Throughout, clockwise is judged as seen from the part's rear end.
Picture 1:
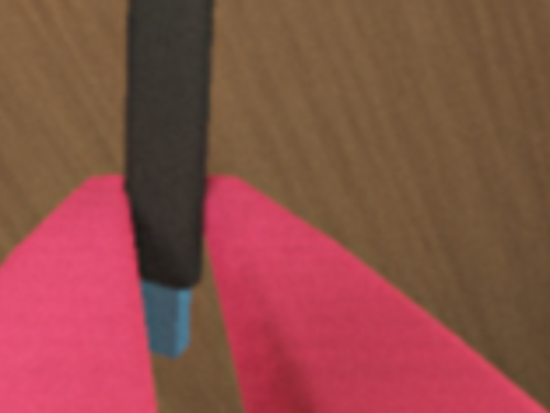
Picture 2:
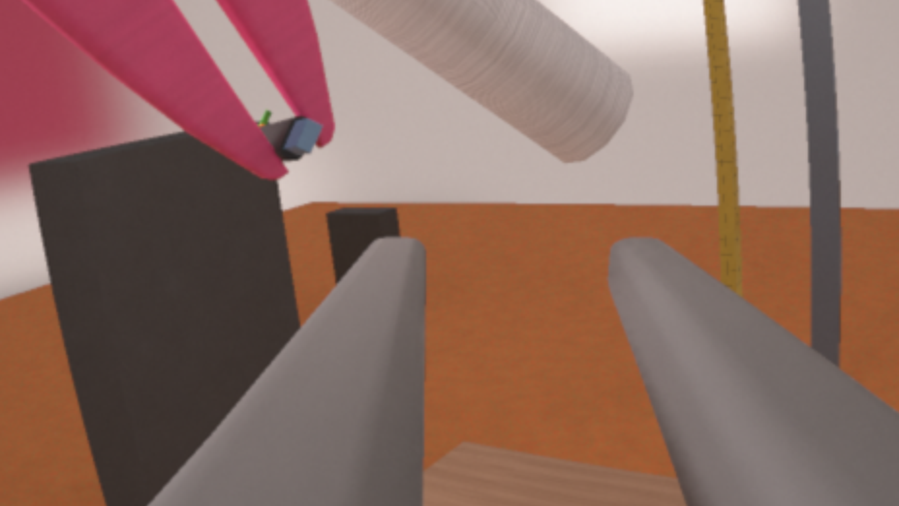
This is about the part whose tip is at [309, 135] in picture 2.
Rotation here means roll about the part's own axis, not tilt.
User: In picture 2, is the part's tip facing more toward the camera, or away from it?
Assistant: toward
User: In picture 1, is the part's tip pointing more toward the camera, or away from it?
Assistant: away
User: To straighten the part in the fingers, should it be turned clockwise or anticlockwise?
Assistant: anticlockwise
